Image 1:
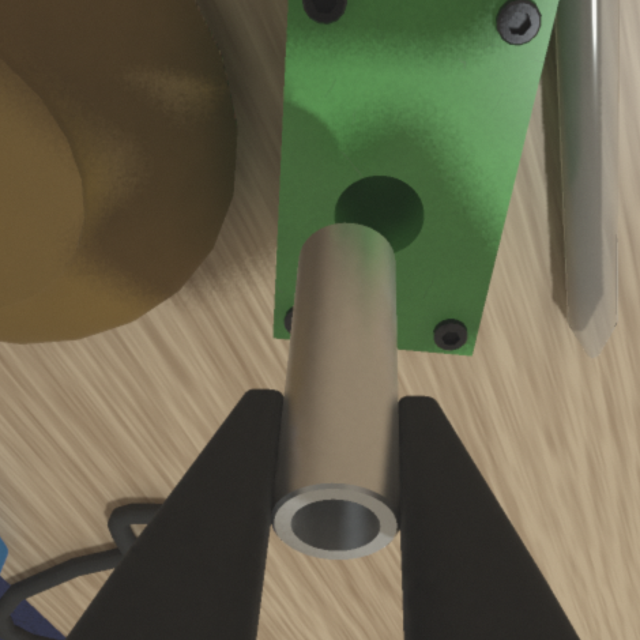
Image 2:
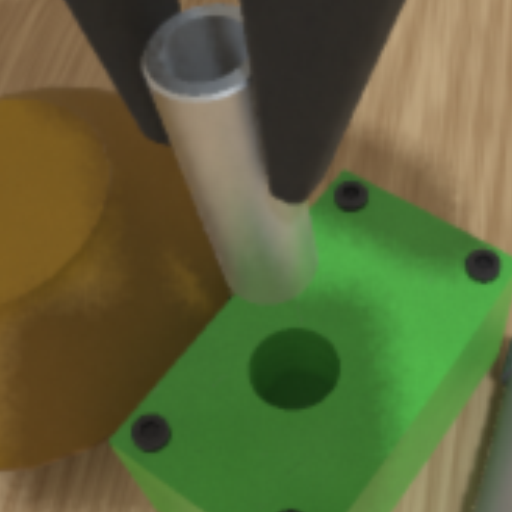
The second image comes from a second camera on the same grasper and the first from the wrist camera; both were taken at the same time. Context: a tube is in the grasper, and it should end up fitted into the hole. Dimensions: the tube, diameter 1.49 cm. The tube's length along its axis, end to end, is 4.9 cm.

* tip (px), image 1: [347, 263]
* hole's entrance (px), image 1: [379, 216]
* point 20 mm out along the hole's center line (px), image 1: [379, 278]
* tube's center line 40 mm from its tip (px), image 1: [338, 466]
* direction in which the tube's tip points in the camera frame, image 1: [0.02, -0.72, 0.70]
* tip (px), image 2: [270, 261]
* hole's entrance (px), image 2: [294, 368]
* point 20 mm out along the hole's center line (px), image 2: [284, 309]
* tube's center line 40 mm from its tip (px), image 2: [220, 97]
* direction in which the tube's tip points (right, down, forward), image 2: [0.12, 0.48, 0.87]
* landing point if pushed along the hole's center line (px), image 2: [283, 334]
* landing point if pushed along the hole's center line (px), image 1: [350, 191]
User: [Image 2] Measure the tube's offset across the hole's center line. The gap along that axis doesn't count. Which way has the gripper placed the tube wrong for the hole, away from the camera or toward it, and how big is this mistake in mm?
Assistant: Away from the camera, 7.1 mm.
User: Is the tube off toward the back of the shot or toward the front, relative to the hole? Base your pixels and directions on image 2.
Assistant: Toward the back
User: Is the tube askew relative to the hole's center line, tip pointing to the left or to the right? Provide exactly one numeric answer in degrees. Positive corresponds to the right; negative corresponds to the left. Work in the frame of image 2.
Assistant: 3
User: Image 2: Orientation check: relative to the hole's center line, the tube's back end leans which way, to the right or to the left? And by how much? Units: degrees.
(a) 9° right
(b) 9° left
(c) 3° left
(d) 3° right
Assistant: c
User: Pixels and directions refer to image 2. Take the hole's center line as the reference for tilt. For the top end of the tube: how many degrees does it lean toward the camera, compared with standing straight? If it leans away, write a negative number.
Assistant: +4°
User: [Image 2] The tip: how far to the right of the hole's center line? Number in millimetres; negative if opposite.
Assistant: -0.9
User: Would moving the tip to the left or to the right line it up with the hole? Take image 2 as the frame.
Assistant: right
